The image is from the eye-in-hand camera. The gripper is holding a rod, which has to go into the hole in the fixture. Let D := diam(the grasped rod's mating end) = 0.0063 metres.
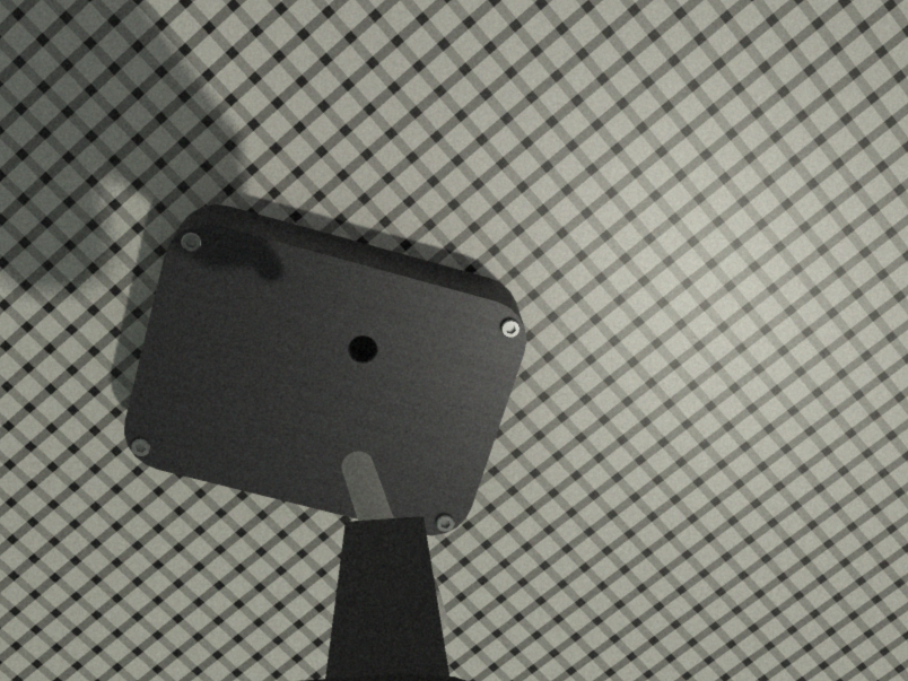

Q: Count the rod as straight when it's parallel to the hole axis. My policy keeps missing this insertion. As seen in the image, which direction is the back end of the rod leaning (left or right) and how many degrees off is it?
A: Right, 10.1 degrees
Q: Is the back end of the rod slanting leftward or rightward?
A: It slants rightward.
